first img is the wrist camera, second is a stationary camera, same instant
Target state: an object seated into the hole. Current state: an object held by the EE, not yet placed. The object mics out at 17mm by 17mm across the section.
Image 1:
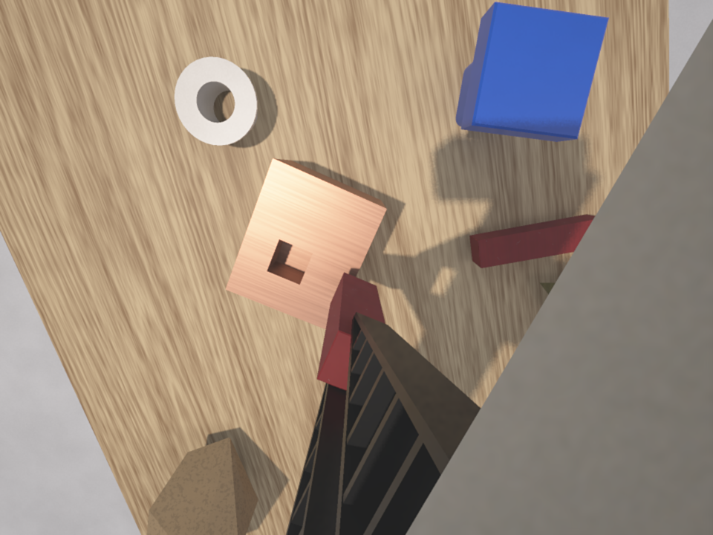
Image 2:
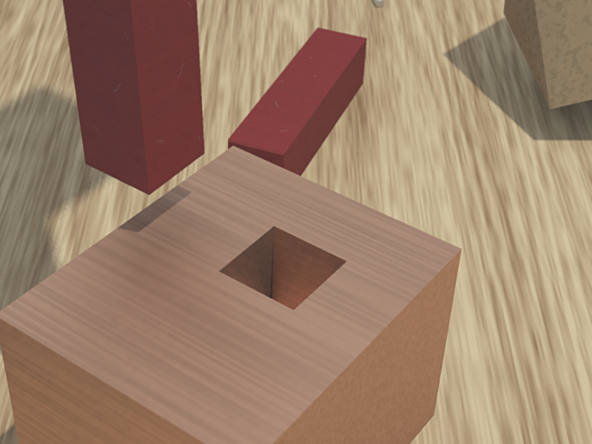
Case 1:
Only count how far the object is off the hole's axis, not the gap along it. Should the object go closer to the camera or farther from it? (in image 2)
Closer
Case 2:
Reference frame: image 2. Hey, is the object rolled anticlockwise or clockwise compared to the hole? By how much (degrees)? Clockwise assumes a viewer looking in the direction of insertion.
0°
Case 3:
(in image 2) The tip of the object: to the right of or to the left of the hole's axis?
left
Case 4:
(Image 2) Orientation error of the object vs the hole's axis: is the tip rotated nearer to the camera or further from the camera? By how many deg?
2° further
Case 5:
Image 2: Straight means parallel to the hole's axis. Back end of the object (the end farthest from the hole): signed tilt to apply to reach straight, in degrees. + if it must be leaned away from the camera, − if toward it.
2°
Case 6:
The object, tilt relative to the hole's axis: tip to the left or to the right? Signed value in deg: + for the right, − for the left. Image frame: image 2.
1
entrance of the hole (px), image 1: (289, 262)
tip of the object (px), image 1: (353, 294)
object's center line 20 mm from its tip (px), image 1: (353, 308)
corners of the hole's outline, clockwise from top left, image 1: (279, 239), (312, 253), (299, 284), (266, 271)
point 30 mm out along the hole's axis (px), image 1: (277, 279)
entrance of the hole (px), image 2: (283, 266)
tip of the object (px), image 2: (145, 160)
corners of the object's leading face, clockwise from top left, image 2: (85, 165), (142, 126), (204, 154), (149, 196)
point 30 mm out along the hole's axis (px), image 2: (288, 137)
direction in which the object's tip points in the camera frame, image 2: [-0.01, 0.76, 0.64]
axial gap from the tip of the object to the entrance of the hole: 10 mm
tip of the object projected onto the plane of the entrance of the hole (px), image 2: (148, 200)
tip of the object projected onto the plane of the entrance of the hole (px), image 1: (353, 287)
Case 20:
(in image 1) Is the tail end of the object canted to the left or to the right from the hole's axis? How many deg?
0°
